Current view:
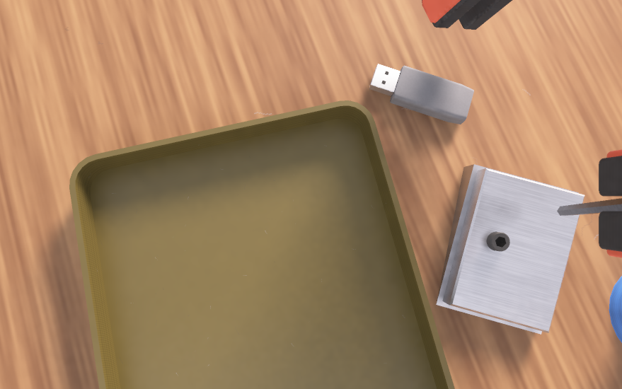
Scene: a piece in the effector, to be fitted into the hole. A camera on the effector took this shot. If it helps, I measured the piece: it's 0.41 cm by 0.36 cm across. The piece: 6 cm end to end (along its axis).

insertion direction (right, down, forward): [0.02, 0.03, 1.00]
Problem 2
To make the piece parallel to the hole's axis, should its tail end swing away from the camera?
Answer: yes
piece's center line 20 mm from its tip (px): (583, 208)
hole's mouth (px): (500, 241)
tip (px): (562, 211)
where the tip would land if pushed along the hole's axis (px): (540, 211)
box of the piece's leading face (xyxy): [557, 206, 568, 215]
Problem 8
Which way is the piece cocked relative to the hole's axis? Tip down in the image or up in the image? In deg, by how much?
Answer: down, 1 degree
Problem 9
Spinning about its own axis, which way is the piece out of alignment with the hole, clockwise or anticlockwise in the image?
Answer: It's out anticlockwise.
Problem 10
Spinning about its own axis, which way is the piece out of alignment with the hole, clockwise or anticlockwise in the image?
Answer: It's out anticlockwise.
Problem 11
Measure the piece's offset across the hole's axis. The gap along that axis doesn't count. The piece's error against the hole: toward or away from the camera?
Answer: Away
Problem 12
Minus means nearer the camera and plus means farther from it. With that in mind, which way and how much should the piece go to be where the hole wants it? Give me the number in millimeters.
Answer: -16.2 mm
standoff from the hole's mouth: 14.6 mm
